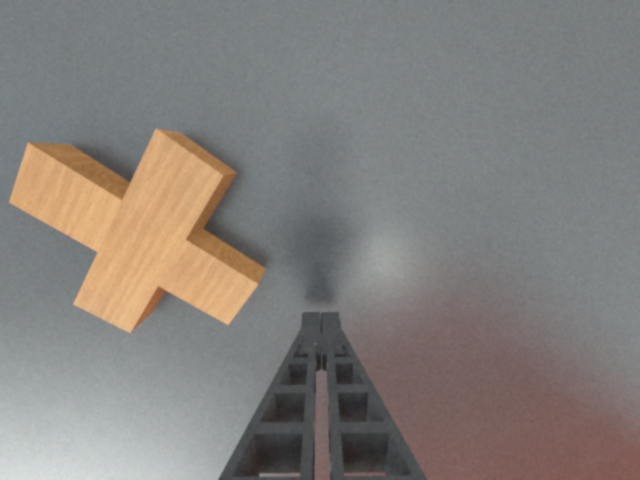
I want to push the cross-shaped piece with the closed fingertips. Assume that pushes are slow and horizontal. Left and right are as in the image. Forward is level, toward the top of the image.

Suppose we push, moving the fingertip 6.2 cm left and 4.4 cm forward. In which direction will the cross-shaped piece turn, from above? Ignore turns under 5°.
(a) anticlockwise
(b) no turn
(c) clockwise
a
